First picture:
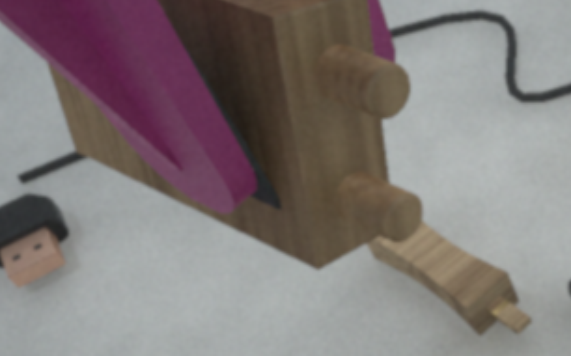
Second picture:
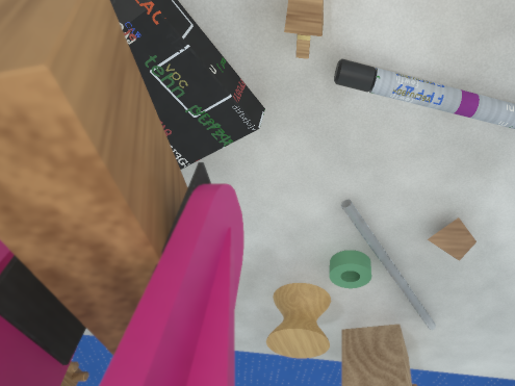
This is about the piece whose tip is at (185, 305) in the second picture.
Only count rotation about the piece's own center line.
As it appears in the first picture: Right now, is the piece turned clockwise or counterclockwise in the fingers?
Clockwise

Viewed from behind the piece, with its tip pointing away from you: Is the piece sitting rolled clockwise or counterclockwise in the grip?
Counterclockwise

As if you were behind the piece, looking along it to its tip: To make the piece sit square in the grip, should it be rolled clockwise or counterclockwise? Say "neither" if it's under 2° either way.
Clockwise

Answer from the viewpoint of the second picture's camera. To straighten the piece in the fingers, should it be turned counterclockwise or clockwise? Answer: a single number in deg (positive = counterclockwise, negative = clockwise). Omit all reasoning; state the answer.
-19.2
